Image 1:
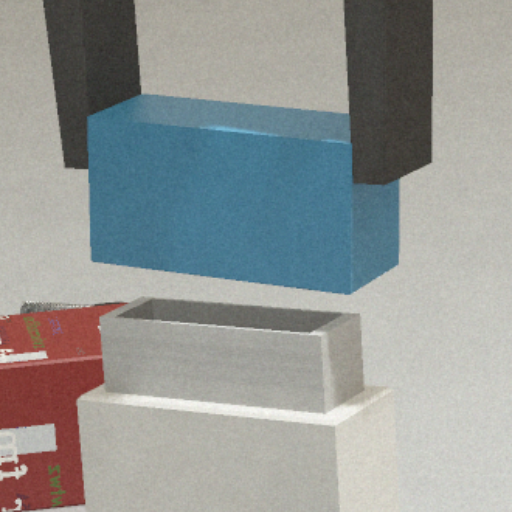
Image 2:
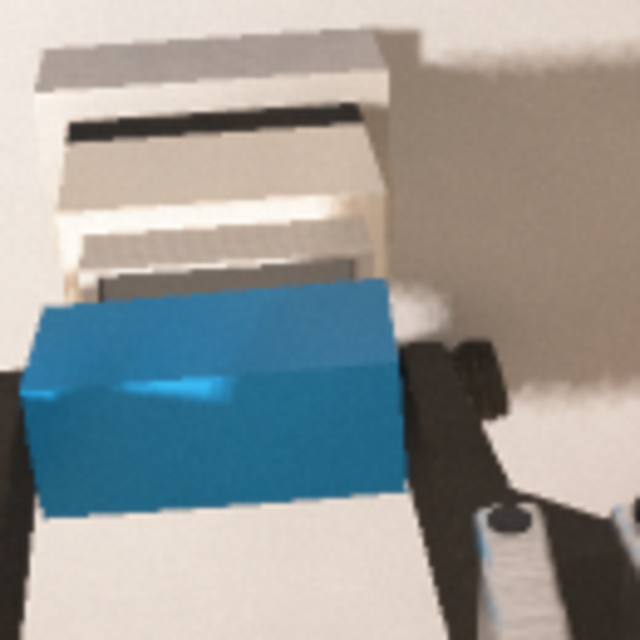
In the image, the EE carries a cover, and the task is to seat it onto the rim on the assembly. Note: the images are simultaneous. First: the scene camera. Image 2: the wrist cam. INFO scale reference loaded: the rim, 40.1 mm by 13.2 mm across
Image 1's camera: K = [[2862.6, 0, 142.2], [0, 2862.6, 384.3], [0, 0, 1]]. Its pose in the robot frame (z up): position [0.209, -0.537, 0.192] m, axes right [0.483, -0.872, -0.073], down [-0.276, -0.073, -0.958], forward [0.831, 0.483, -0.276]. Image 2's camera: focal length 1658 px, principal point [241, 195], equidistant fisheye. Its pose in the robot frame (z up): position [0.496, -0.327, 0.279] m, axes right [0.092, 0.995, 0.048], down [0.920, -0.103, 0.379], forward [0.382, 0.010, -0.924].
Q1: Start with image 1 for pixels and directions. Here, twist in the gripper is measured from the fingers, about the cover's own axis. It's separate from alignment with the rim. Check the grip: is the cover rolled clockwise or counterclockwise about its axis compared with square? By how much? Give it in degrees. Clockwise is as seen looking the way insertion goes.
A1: counterclockwise, 3°
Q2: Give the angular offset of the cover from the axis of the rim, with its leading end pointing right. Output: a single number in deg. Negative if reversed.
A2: -3
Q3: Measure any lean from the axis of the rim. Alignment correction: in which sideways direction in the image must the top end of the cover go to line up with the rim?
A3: Left
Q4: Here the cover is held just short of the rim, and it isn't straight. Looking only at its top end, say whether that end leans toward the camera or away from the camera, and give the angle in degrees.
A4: Toward the camera, 2°
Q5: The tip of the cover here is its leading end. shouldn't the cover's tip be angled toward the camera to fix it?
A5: yes
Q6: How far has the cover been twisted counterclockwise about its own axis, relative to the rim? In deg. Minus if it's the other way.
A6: 3
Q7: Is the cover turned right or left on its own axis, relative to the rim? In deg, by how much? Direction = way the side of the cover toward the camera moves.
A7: right, 3°
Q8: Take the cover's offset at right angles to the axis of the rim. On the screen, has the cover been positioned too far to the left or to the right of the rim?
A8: It has been positioned too far to the right.
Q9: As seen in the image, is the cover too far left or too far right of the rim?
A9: Too far right
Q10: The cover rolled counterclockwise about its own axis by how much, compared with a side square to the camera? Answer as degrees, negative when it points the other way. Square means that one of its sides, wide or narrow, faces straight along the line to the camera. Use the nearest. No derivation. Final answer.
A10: -26
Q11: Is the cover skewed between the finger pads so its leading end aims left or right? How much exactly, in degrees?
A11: left, 4°
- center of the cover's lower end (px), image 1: [243, 264]
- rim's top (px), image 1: [228, 315]
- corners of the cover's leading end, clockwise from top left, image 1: [90, 262], [145, 234], [398, 265], [350, 295]
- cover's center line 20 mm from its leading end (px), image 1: [243, 140]
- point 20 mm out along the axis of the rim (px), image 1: [220, 192]
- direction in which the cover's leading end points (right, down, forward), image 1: [0.02, 0.95, 0.31]
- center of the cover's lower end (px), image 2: [220, 353]
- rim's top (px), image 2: [229, 305]
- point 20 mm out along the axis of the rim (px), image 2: [236, 375]
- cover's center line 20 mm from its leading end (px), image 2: [216, 428]
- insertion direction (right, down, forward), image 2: [-0.05, -0.38, 0.92]
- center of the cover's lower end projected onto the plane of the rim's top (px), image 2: [218, 327]
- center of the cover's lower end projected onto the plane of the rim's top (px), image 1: [247, 311]
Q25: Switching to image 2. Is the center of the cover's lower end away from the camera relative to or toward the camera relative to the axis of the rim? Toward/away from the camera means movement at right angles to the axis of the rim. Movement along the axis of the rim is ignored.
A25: away
